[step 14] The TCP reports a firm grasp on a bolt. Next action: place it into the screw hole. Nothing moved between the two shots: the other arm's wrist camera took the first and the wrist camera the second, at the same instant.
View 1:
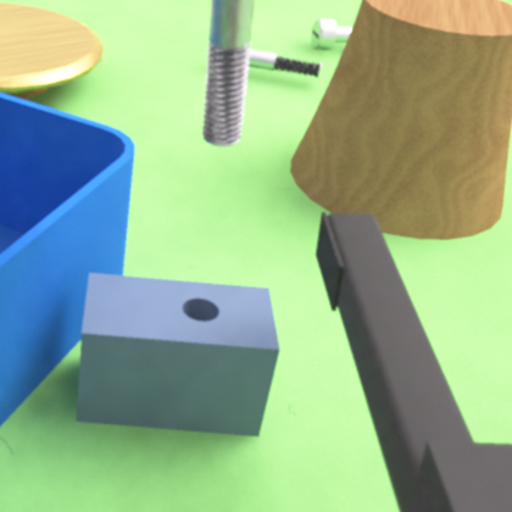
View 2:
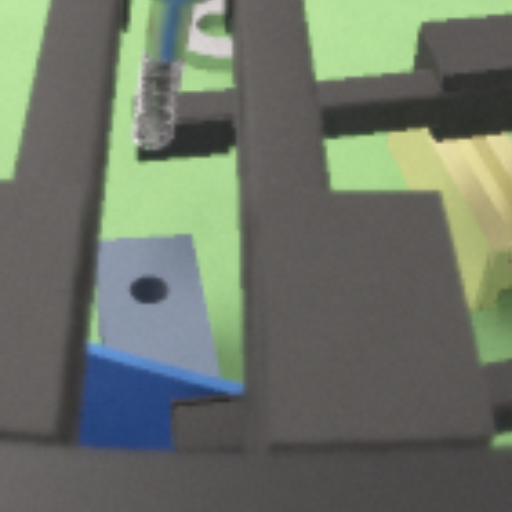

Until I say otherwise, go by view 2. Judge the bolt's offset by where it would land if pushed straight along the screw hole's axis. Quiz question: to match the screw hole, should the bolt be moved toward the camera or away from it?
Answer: Away from it
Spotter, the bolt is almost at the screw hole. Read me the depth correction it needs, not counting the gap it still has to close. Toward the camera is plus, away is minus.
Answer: -1.5 mm
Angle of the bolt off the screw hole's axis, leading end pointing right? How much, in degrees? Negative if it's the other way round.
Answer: -6.0
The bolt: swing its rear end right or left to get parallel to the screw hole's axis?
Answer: left
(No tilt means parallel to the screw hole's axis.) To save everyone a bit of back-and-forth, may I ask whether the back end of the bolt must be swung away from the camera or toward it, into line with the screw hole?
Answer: Away
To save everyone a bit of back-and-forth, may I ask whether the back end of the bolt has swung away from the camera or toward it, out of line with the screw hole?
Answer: Toward
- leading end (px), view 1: [221, 137]
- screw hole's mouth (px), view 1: [200, 309]
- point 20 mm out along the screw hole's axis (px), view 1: [212, 237]
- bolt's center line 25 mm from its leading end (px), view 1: [231, 18]
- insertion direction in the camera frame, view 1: [-0.07, 0.83, 0.56]
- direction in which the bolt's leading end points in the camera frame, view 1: [0.01, 0.77, 0.63]
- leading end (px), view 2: [151, 137]
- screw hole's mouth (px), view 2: [149, 289]
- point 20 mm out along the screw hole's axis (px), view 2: [150, 223]
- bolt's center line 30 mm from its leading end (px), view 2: [171, 8]
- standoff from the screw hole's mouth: 43.8 mm
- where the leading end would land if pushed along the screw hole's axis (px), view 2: [148, 294]
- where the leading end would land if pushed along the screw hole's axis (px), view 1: [194, 308]
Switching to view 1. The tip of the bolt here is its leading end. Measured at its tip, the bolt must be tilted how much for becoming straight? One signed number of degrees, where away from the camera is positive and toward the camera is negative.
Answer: -6.1°
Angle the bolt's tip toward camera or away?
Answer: toward
